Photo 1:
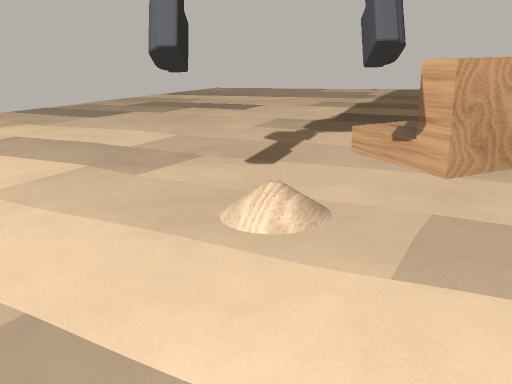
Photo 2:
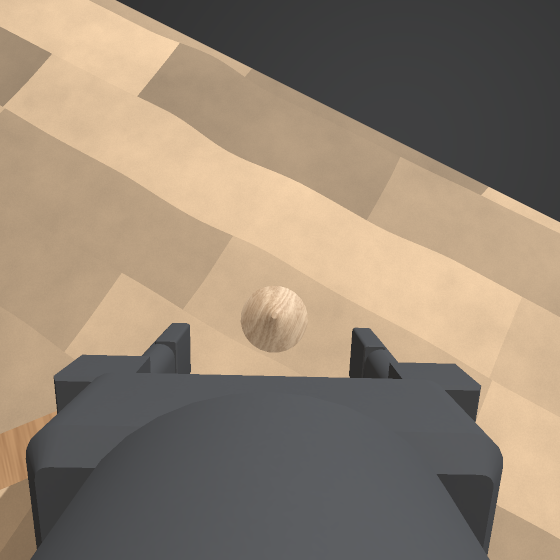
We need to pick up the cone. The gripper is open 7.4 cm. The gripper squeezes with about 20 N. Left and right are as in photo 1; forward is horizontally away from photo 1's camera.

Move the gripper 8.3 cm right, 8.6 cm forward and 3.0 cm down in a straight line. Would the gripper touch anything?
Yes.
